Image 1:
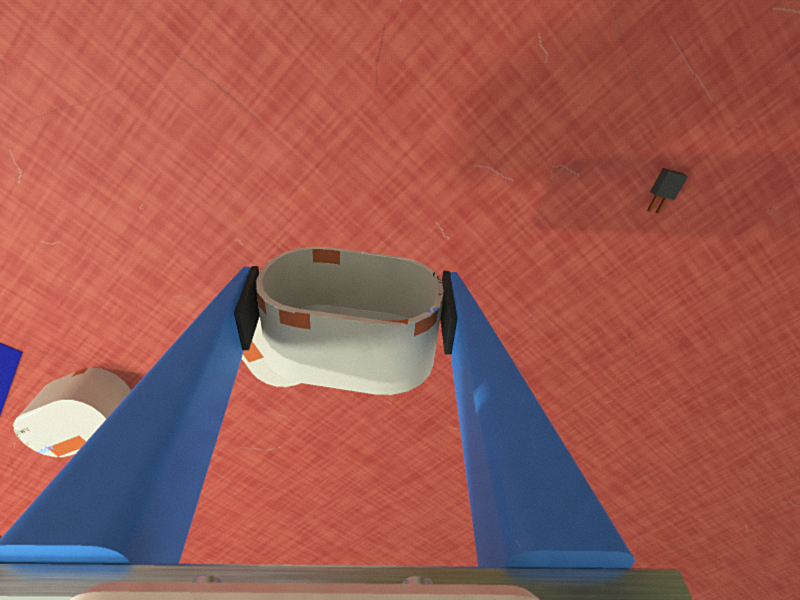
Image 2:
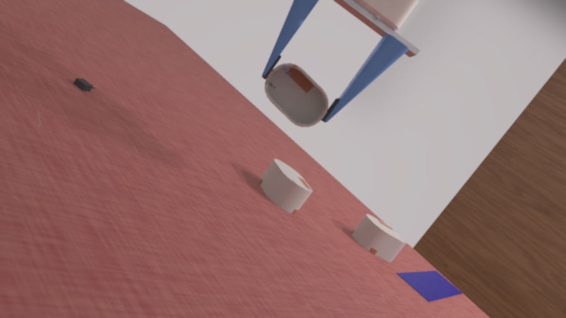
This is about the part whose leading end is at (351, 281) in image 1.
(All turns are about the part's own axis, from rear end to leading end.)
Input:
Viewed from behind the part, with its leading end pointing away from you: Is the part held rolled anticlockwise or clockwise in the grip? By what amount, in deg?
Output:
9° anticlockwise
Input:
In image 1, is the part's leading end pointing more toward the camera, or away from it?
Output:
Toward
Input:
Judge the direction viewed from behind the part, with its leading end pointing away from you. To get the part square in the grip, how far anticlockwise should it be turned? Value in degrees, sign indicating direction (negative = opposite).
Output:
-9
